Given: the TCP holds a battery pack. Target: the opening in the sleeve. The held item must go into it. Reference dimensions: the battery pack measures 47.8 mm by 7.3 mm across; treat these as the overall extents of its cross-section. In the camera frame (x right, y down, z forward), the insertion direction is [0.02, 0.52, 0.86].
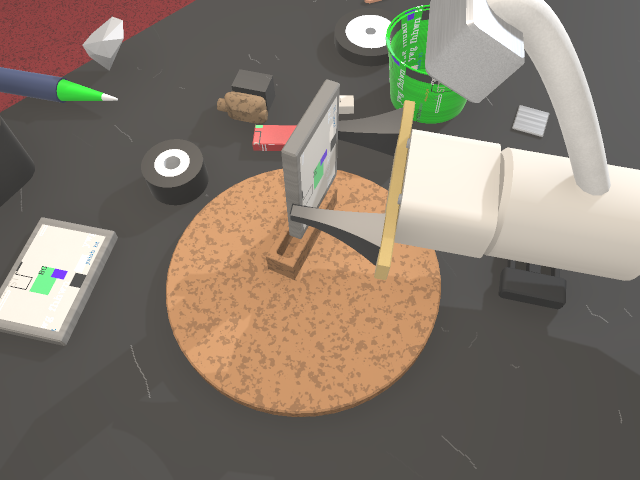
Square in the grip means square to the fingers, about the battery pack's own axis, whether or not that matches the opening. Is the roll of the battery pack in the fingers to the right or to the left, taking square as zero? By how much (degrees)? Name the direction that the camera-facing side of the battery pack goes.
13° left
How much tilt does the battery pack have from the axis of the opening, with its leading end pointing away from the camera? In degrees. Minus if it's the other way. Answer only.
1
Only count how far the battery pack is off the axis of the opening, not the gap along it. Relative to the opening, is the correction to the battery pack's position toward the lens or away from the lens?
Toward the lens
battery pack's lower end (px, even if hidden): (313, 204)
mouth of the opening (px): (302, 220)
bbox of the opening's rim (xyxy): [275, 185, 328, 258]
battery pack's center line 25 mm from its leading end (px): (313, 176)
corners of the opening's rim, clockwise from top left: (314, 185), (328, 190), (289, 258), (275, 252)
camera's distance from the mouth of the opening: 31.3 cm
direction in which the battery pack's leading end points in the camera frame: [0.00, 0.51, 0.86]
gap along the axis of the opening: 6.2 mm
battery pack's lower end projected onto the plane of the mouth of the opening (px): (314, 210)
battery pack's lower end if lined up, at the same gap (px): (302, 214)
